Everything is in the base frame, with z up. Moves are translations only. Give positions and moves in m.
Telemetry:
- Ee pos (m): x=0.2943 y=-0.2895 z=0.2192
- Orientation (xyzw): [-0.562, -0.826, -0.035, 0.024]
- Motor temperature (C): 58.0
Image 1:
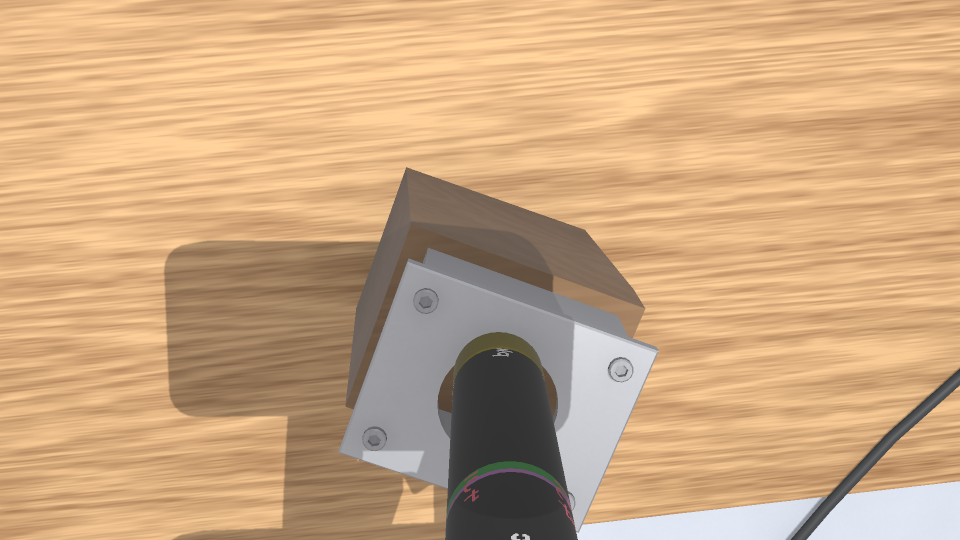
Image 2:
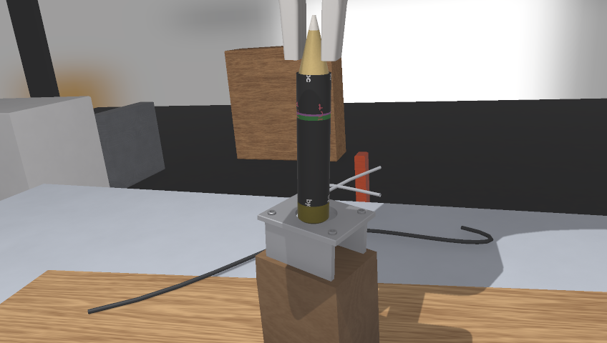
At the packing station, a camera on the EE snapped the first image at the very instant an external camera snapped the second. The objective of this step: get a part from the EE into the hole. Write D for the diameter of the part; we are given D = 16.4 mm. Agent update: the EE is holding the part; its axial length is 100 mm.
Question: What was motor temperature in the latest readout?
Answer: 58.0 C
